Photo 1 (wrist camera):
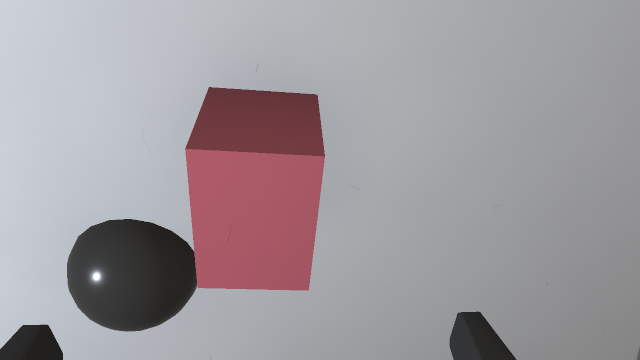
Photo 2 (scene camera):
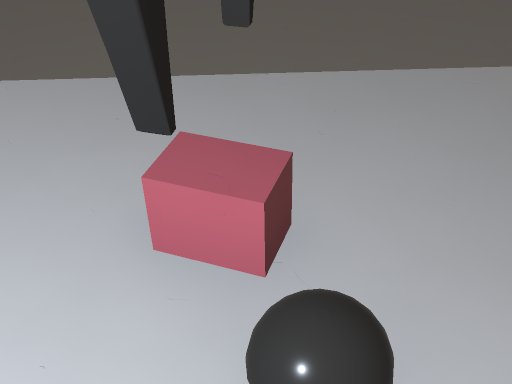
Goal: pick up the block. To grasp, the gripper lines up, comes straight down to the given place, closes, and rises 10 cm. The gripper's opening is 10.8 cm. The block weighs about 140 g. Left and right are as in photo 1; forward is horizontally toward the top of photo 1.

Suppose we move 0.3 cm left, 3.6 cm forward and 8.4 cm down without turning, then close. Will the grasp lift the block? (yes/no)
no

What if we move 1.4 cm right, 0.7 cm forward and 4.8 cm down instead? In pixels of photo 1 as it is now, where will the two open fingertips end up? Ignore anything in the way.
(150, 206) and (453, 201)

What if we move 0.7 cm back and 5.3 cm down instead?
(124, 228) and (408, 223)

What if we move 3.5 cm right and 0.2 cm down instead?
(189, 326) and (569, 315)
